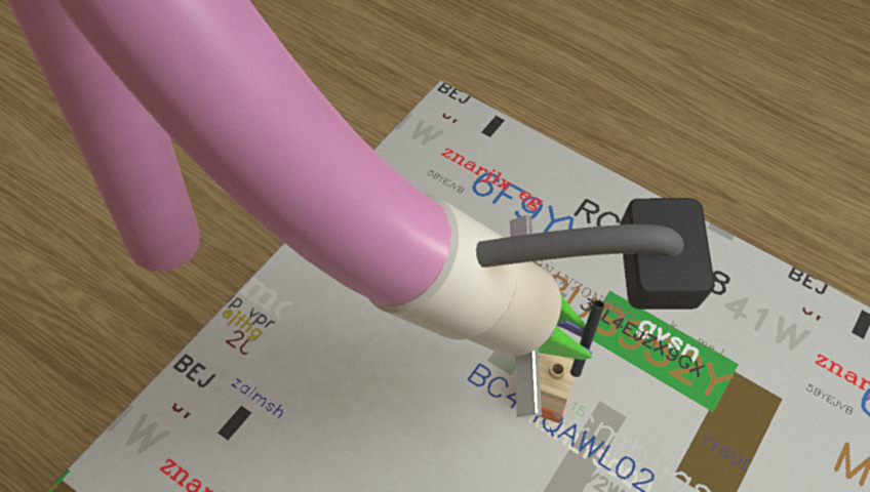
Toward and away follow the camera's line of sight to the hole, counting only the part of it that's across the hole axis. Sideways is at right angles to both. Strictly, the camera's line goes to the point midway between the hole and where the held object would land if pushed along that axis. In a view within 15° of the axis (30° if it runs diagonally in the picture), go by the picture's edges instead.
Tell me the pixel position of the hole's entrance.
[557, 368]
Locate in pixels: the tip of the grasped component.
[575, 372]
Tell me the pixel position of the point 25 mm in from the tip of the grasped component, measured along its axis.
[583, 350]
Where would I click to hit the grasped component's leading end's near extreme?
[573, 376]
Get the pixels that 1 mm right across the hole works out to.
1.4
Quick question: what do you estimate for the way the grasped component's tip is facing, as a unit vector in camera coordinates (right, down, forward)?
[-0.10, 0.72, 0.69]
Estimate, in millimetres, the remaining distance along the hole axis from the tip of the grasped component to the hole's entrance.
14.1 mm
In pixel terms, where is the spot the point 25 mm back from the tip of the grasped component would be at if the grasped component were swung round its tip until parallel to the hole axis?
[582, 357]
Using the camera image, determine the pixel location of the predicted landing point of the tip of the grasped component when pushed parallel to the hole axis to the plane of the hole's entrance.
[572, 381]
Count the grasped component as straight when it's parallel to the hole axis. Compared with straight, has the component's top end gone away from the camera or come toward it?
Away
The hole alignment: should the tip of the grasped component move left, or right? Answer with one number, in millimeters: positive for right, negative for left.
-12.5
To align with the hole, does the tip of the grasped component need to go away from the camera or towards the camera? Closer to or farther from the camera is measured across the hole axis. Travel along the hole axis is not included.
away
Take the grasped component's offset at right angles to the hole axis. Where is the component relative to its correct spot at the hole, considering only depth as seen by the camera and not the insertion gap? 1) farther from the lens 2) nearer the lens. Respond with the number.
2
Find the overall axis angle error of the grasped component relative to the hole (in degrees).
13
